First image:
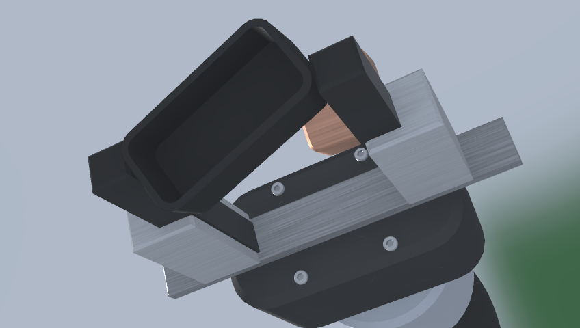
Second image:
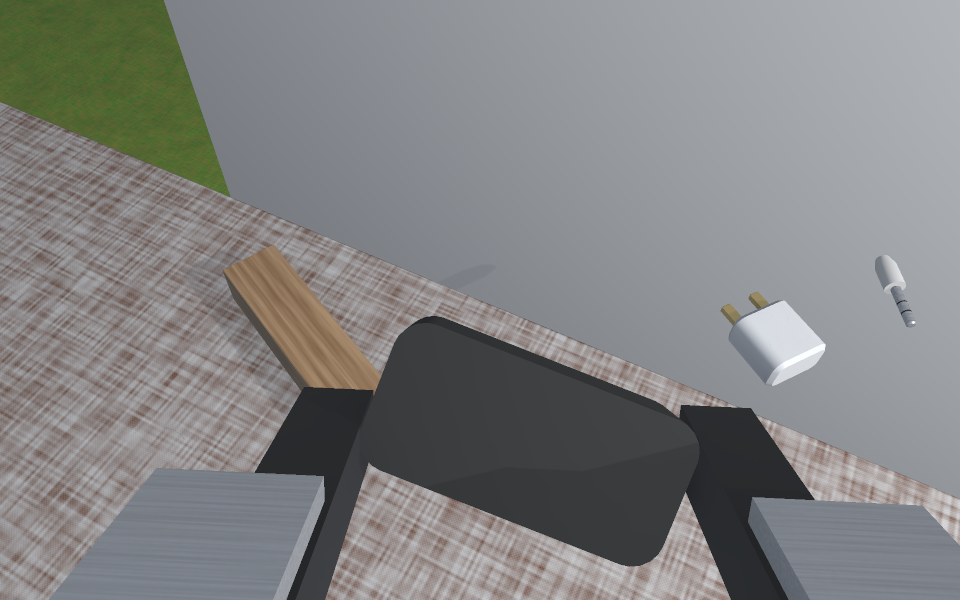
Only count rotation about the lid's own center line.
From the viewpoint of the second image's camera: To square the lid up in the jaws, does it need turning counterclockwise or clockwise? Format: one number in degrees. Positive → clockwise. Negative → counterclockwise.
-19
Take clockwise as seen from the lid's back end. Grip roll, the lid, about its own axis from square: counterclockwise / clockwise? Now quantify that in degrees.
19 degrees clockwise
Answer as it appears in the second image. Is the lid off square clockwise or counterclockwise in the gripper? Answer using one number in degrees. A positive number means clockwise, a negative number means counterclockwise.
+19
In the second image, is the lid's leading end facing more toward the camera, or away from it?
away
